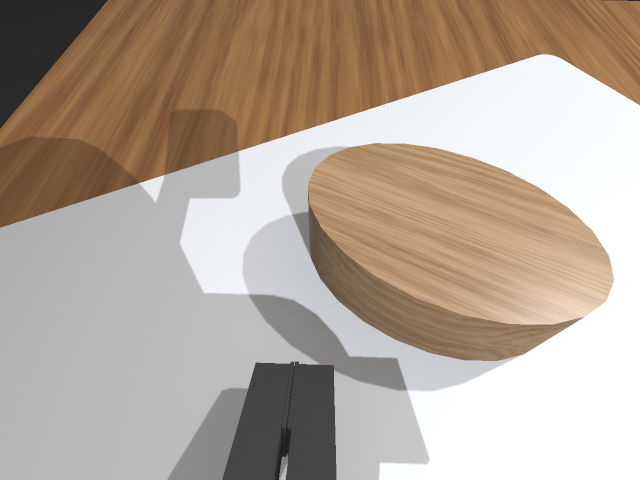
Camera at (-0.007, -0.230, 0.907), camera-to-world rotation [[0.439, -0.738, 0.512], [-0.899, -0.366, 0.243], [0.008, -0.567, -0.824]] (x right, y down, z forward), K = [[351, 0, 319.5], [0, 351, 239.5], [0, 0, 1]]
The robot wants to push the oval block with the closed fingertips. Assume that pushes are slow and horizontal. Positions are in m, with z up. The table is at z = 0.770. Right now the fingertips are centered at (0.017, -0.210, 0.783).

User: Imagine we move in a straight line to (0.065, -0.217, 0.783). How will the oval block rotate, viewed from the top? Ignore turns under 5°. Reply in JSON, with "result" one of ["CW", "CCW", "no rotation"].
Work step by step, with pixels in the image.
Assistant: The push goes from (295, 374) to (367, 269).
In the image, it goes mostly up.
The center of mass is at (433, 246). Projected to the push's height, it's at (429, 255).
The push's line passes left of the center of mass.
Pushing up, left of the center of mass, turns it clockwise.
Answer: {"result": "CW"}

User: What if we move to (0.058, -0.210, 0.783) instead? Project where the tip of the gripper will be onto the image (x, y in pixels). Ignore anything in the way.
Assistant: (344, 277)
